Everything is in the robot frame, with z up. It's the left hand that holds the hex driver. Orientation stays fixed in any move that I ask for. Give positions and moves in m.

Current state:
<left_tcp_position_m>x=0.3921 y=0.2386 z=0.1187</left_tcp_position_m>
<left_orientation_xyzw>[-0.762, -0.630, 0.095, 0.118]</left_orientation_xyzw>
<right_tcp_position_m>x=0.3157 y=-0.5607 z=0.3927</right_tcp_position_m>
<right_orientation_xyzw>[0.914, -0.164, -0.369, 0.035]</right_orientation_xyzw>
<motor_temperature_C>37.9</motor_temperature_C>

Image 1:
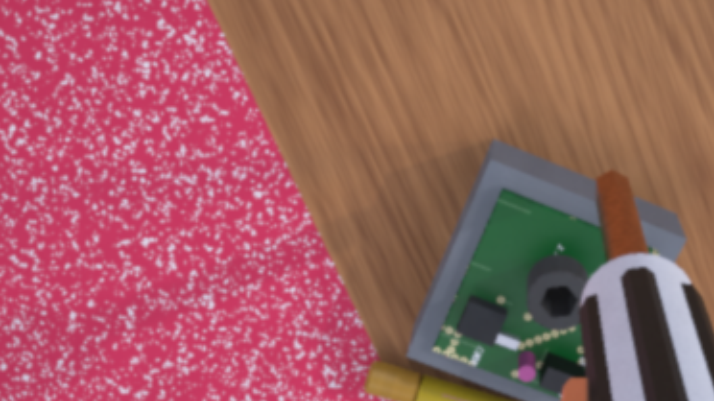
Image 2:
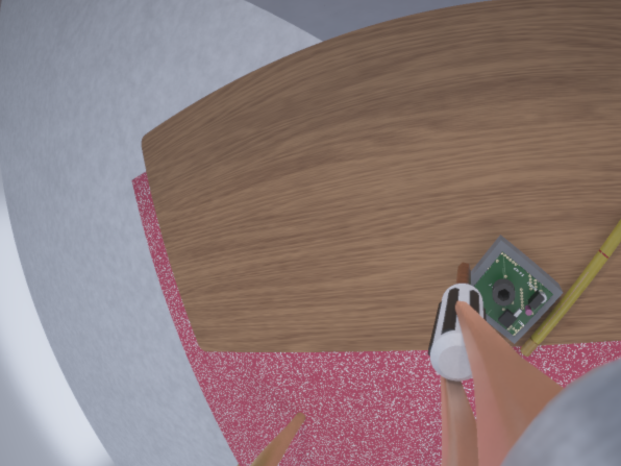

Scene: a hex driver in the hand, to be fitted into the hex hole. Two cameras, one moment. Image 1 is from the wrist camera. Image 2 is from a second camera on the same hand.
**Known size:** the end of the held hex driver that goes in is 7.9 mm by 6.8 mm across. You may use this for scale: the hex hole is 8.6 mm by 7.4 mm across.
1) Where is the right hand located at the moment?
x=0.3157 y=-0.5607 z=0.3927

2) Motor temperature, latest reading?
37.9 C
